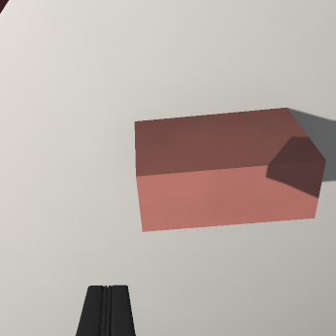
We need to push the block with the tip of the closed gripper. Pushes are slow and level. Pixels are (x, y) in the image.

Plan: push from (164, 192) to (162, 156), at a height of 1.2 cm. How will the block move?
It slides, and turns clockwise by about 25° (seen from above).
